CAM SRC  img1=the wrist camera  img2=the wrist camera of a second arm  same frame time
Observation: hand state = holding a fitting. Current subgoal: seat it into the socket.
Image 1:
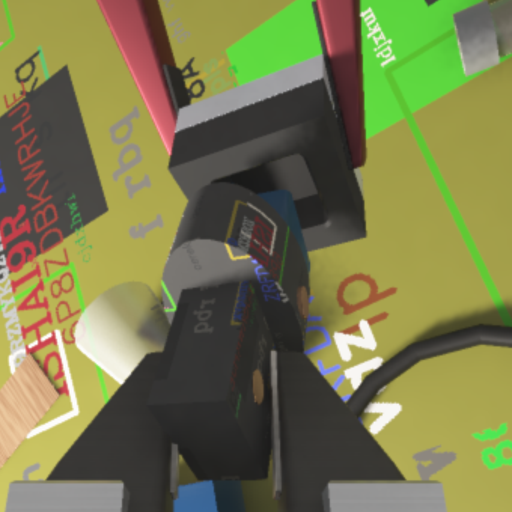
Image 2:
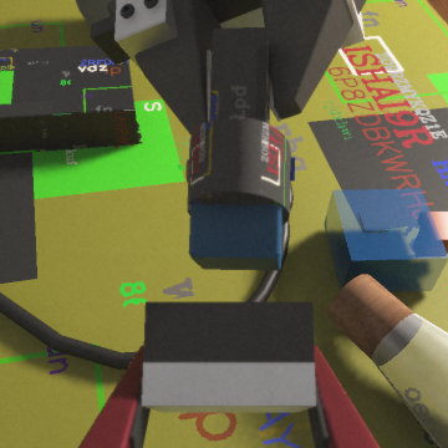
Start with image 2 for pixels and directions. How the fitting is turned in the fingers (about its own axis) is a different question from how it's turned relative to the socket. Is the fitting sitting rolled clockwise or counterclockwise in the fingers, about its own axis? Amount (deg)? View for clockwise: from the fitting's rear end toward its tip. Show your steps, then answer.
Across its tip, its midline runs from [197, 263] to [278, 265]
Square in the fingers, that would run from [201, 265] to [276, 263]
So it's rolled about 18° counterclockwise
=> 18° counterclockwise

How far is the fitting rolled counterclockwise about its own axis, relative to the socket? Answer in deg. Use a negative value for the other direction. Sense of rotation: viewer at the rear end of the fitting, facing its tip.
-6

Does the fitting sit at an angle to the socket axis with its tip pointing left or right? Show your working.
Tip at [237, 264]
50 mm back along its center line: [243, 82]
If it were straight, that would be at [236, 95]
The difference has a component of 5.8 px right
At about 3.59 px/mm, that's 5.8 / 3.59 = 1.6 mm
Its rear end leans asin(1.6 / 50) = 2° that way, so its tip points left
=> left

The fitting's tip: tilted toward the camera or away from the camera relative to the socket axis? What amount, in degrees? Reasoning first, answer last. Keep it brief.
Tip at [237, 264]
50 mm back along its center line: [243, 82]
If it were straight, that would be at [236, 95]
The difference has a component of 14.9 px toward the camera
At about 2.09 px/mm, that's 14.9 / 2.09 = 7.1 mm
Its rear end leans asin(7.1 / 50) = 8° that way, so its tip points away from the camera
=> 8° away

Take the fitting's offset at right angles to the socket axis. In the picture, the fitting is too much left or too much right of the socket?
Too much right

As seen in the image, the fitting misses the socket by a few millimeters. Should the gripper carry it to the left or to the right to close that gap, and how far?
To the left, 2.3 mm

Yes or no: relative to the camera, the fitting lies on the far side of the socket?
No

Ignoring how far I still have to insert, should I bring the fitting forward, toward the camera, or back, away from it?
I should bring it back.
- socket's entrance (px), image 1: [271, 204]
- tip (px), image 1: [254, 235]
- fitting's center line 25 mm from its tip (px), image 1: [239, 309]
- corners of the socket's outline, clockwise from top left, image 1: [210, 183], [301, 154], [329, 224], [247, 246]
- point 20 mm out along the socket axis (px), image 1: [269, 263]
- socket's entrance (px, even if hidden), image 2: [228, 318]
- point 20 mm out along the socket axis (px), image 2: [228, 246]
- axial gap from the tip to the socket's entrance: 13.7 mm
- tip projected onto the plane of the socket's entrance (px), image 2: [237, 315]
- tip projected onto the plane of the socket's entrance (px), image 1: [257, 195]

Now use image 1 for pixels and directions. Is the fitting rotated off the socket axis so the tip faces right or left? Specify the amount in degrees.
5° right

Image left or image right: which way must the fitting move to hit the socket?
Image right

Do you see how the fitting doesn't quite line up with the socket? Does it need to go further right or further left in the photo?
It needs to go further right.

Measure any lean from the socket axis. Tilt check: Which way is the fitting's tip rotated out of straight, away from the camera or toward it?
The tip is rotated 7° away from the camera.
